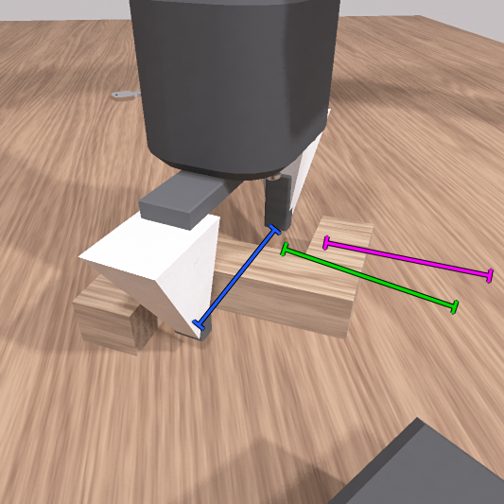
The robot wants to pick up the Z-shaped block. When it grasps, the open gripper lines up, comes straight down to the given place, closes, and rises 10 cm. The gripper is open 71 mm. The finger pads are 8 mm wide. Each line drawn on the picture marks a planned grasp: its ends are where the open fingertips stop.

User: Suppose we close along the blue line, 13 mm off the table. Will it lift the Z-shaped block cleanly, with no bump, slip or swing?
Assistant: Yes
